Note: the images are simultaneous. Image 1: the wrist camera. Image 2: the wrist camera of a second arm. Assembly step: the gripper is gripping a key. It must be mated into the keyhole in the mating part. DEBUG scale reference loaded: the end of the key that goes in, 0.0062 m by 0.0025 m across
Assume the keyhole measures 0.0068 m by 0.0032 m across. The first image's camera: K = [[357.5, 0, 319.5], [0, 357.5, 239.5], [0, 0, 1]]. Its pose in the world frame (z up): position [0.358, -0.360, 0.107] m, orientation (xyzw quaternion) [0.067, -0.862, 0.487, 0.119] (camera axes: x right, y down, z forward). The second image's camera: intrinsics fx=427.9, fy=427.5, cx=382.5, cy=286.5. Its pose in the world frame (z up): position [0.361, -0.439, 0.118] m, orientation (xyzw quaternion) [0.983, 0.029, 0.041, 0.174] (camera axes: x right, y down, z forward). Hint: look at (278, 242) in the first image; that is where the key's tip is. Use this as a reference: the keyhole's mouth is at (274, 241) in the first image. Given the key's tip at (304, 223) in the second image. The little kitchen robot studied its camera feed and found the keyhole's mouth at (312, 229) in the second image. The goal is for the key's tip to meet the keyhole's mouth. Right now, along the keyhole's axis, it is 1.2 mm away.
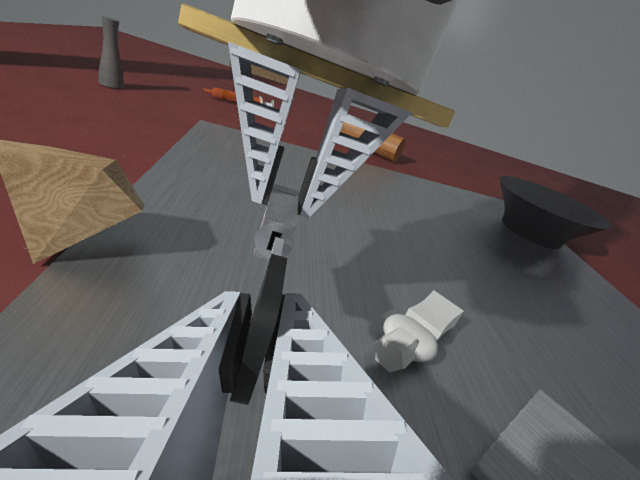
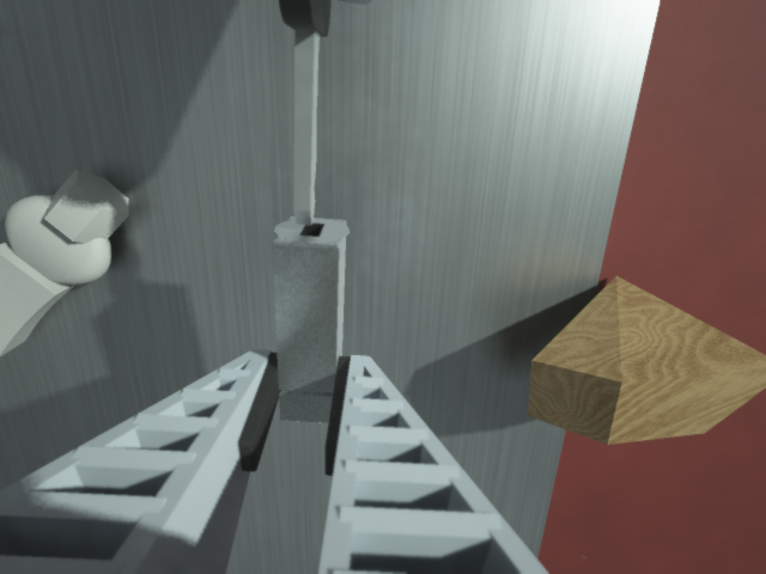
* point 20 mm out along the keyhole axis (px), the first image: (268, 274)
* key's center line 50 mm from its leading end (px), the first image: (251, 362)
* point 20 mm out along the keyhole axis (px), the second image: (312, 97)
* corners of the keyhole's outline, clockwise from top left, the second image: (306, 222), (324, 223), (319, 237), (299, 235)
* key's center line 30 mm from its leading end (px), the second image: (308, 4)
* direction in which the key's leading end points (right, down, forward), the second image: [-0.10, 0.89, 0.44]
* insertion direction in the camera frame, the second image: [-0.07, 0.90, 0.44]
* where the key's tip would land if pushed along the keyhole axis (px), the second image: (304, 230)
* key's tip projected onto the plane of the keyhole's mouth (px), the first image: (278, 241)
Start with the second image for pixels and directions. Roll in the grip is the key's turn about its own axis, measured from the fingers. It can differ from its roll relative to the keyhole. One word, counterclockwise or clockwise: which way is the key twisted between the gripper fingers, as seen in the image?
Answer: clockwise
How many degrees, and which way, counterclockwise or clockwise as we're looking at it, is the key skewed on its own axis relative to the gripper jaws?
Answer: 16 degrees clockwise
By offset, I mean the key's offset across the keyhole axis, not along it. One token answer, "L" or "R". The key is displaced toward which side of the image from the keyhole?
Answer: L
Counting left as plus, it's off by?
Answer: 1 mm
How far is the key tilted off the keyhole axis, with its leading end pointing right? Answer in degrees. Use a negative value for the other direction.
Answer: -2
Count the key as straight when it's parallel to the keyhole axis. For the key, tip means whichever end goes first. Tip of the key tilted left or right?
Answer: Left
